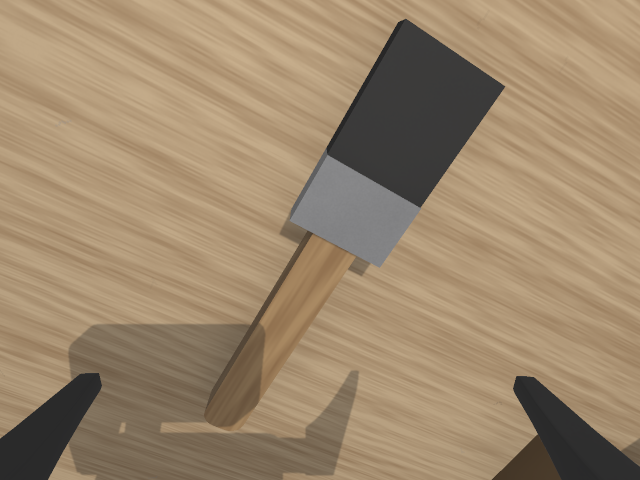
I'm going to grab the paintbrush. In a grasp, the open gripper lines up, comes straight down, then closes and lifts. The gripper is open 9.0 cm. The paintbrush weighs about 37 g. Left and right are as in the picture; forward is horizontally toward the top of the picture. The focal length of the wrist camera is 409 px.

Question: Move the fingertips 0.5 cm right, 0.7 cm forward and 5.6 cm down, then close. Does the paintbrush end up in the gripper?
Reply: No
